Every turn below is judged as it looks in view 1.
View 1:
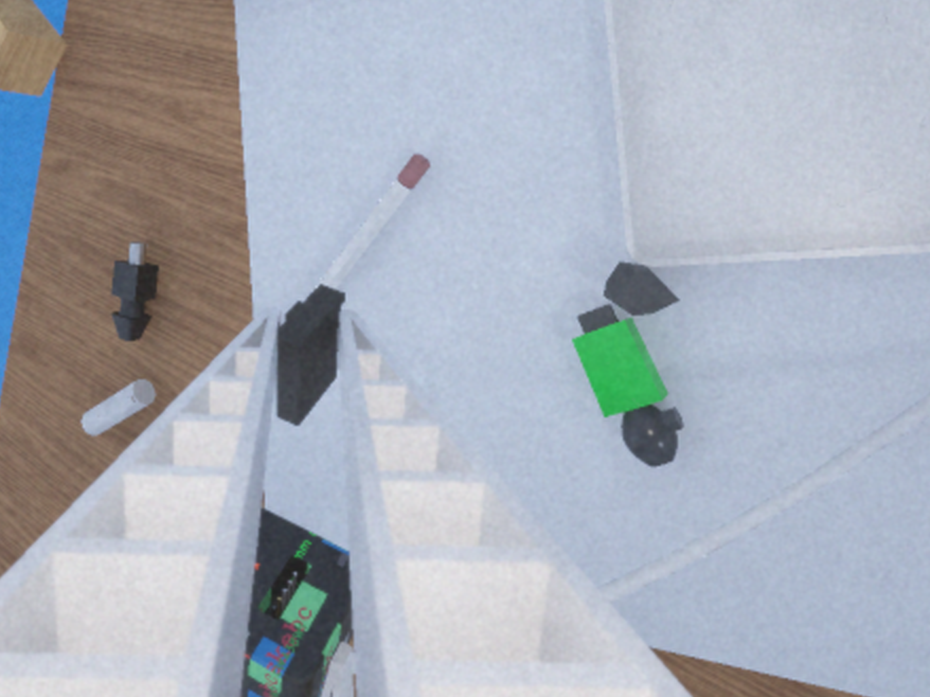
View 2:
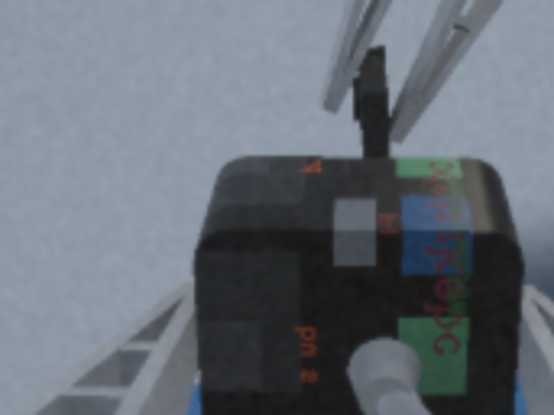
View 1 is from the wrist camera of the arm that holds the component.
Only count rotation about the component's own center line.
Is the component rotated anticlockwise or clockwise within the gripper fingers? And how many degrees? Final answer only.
Clockwise, 29 deg

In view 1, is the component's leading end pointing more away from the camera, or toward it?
Away
